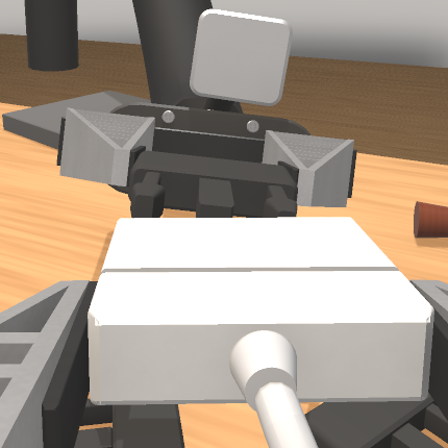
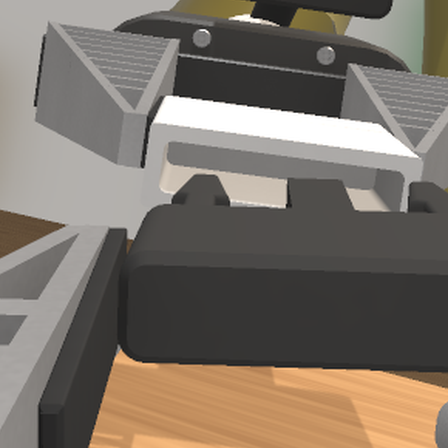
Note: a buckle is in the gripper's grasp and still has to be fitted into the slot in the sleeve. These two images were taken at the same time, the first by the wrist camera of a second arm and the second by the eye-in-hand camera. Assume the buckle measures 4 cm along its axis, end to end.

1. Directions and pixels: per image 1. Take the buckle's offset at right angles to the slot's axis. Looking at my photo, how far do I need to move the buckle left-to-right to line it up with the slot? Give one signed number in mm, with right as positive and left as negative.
+3 mm

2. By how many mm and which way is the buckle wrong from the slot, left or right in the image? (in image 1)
3 mm left

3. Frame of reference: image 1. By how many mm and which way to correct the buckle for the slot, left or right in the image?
3 mm right

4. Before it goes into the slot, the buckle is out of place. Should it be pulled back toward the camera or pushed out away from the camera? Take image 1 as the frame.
Pushed out

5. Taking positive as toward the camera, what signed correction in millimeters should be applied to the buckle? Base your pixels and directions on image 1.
-1 mm

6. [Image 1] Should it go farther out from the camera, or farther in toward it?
Farther out from the camera, 1 mm.

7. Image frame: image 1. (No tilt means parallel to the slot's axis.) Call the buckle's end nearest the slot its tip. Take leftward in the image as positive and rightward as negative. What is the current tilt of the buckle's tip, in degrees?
2.1°

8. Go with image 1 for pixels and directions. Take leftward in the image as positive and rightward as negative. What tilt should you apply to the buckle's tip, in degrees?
-2.1°
